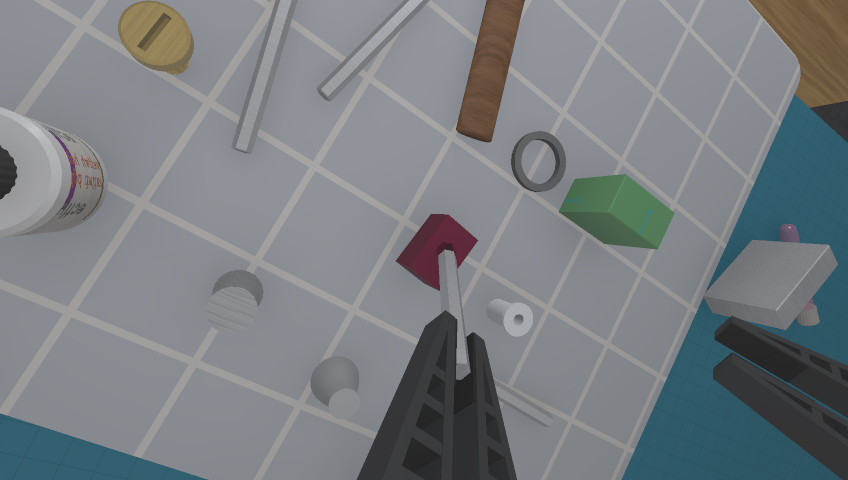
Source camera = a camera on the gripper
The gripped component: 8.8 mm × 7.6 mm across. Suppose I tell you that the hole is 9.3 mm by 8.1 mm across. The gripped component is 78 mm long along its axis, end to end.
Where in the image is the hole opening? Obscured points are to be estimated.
(446, 252)

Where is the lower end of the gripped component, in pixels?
(447, 256)

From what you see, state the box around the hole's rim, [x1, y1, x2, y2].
[437, 243, 454, 261]

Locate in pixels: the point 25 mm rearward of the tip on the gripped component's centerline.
(449, 284)

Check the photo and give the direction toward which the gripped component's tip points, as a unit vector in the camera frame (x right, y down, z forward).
[-0.02, -0.42, 0.91]

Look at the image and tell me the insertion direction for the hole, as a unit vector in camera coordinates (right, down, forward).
[-0.36, -0.05, 0.93]

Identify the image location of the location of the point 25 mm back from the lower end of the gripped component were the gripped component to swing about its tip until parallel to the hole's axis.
(469, 262)

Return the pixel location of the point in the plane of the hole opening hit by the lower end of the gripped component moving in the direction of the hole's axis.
(444, 256)

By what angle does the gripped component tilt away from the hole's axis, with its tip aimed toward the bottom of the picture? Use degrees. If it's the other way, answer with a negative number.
-26.0

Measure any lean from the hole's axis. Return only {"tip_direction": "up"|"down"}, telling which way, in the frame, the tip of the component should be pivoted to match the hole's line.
{"tip_direction": "down"}

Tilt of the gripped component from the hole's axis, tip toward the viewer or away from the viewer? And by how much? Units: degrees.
Away, 12.7°

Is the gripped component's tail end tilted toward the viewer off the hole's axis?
Yes

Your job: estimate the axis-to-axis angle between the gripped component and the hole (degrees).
28.7°
